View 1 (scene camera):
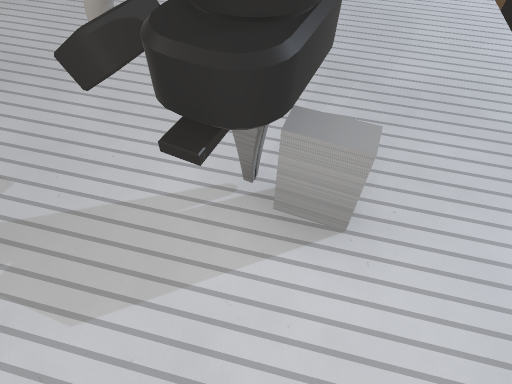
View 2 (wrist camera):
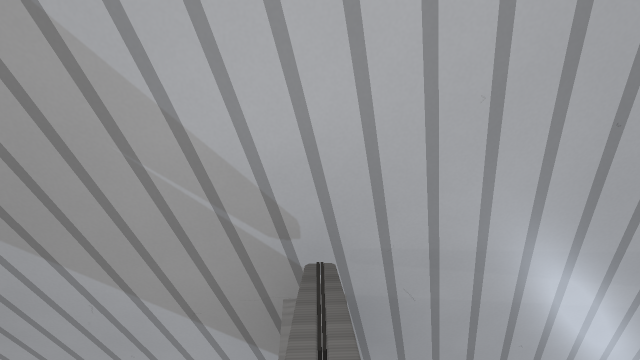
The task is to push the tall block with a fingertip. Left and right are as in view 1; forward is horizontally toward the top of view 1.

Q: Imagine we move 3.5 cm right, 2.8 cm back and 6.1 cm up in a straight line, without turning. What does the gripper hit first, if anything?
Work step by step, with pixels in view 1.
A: Path of the gripper's tip: (250, 178) to (329, 134)
Height above the table: 0.6 cm to 6.7 cm
After 2.4 cm, a finger hits the tall block at (291, 109).
Answer: The tall block
